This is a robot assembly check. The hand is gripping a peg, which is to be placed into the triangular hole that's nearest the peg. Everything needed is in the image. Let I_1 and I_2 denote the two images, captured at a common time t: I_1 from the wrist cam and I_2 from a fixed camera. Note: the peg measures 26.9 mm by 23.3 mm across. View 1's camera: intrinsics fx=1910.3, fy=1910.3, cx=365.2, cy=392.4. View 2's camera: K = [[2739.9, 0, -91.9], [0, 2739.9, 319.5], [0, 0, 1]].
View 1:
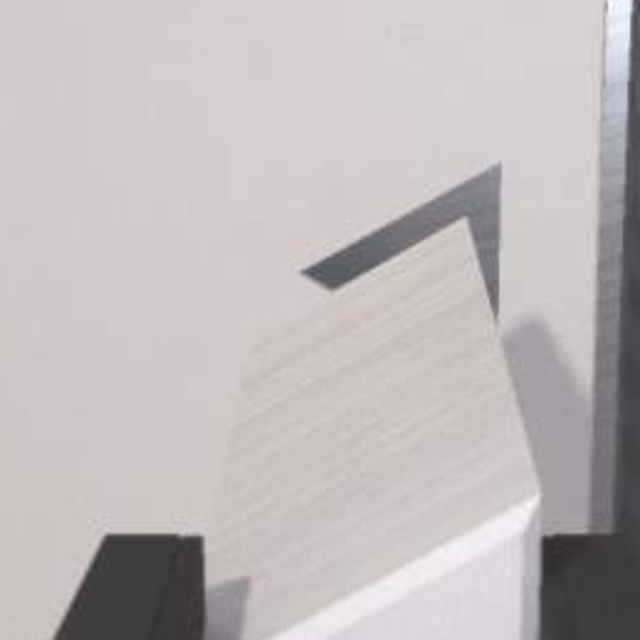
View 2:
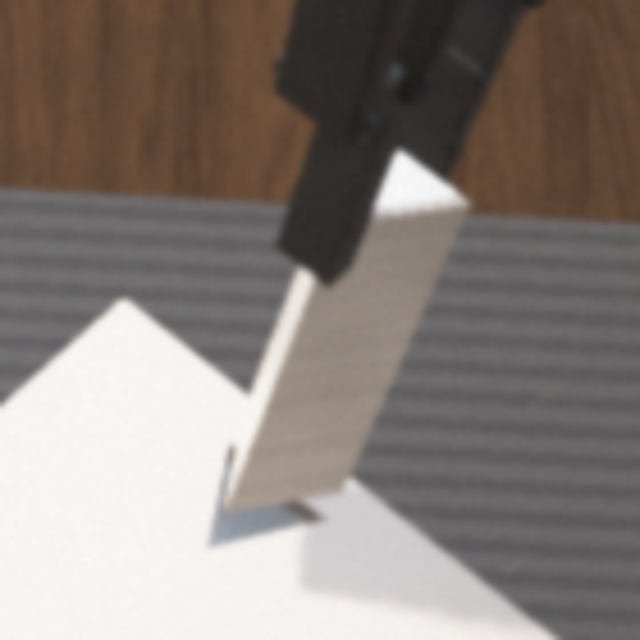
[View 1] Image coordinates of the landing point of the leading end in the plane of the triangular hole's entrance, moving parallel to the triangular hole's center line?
(414, 300)
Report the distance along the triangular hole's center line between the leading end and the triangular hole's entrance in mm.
17.8 mm
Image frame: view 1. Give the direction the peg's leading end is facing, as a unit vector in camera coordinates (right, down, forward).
[0.00, -0.27, 0.96]
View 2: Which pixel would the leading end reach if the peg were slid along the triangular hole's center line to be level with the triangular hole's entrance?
(258, 517)
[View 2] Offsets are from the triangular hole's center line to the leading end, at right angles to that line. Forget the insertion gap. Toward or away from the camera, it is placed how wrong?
Too much toward the camera
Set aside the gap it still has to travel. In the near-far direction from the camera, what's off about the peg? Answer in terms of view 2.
It's too near the camera.
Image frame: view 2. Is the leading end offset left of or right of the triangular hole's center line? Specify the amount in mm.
Right, 1.6 mm
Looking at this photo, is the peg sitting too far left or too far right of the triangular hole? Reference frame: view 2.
It's sitting too far right.
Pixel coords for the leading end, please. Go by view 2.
(268, 476)
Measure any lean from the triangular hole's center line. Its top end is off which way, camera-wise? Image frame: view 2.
Away from the camera.
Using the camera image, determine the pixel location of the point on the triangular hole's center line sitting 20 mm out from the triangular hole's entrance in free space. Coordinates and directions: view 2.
(265, 456)
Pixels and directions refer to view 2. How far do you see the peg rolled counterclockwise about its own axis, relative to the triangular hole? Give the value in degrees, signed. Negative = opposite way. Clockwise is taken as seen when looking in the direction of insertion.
0.0
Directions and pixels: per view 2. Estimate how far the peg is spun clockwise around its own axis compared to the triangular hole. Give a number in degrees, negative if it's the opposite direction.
0.0
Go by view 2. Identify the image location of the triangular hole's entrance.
(254, 503)
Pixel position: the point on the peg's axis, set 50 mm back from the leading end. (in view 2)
(328, 327)
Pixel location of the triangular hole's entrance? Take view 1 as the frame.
(431, 277)
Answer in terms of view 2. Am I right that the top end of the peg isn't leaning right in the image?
No
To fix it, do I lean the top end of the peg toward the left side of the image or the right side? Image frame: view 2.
Left side
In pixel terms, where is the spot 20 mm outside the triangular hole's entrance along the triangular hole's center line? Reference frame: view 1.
(409, 313)
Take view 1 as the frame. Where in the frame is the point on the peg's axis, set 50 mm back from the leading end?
(402, 477)
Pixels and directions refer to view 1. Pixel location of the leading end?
(393, 334)
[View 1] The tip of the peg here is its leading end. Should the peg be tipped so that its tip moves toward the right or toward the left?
Its tip should move toward the right.
